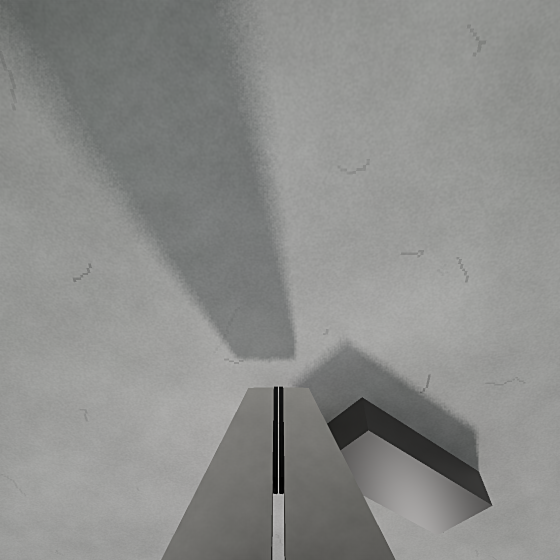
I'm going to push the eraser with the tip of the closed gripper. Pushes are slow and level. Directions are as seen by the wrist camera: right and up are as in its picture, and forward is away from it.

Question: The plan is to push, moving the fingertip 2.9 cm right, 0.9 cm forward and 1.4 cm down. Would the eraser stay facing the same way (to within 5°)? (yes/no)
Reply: no
